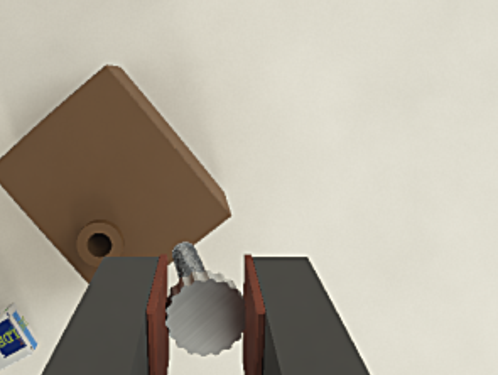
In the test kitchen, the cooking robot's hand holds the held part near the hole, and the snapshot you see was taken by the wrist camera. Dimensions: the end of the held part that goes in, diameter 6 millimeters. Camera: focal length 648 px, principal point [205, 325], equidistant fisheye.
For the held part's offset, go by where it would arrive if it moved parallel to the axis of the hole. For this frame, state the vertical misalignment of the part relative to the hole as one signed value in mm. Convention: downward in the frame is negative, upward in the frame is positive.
+7.1 mm

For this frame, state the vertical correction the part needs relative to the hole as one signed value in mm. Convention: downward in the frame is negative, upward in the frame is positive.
-7.1 mm

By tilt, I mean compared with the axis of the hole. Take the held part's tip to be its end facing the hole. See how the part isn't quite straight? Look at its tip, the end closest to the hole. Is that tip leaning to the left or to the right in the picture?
Left

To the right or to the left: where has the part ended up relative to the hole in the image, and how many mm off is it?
To the right, 24.8 mm

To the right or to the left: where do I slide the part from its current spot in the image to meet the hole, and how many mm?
To the left, 24.8 mm
